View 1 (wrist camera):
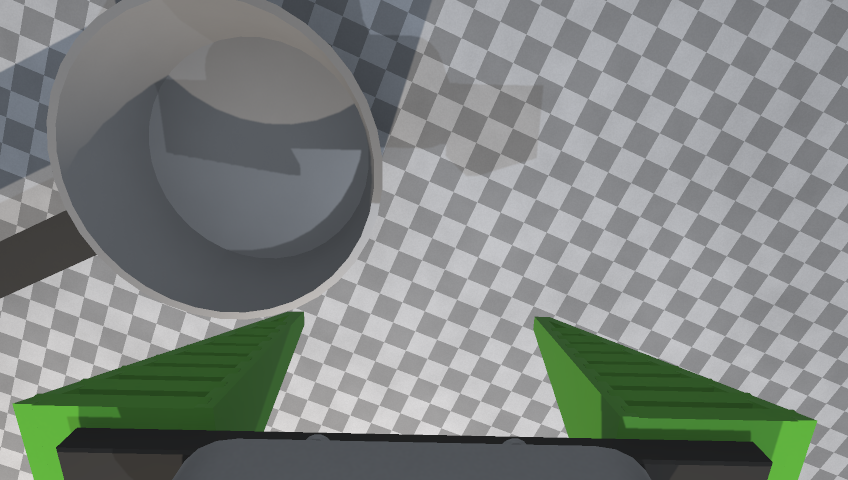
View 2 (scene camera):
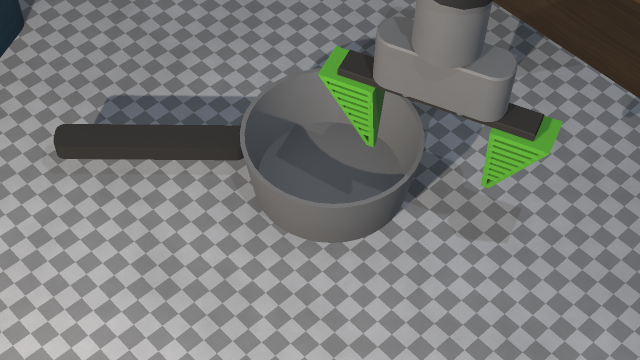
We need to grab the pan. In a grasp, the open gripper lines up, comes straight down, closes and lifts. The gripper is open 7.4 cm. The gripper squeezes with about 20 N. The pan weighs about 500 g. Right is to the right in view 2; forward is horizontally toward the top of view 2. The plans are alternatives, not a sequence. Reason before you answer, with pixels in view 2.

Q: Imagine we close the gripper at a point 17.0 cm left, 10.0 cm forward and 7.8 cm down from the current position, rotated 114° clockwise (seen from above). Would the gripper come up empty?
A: Open fingertips: (147, 148) and (225, 101)
Their height above the table: 2.8 cm
Way in: a finger hits the pan at (138, 130).
Answer: Yes

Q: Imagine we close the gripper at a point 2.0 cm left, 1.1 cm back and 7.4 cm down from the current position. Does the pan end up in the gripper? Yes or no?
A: Open fingertips: (341, 225) and (439, 262)
Their height above the table: 3.2 cm
Way in: a finger hits the pan at (342, 207).
Answer: No

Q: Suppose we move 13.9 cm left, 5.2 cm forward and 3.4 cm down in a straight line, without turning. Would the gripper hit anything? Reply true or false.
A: Path of the gripper's tip: (427, 163) to (221, 134)
Height above the table: 10.6 cm to 7.2 cm
Nothing is in the way.
Answer: false
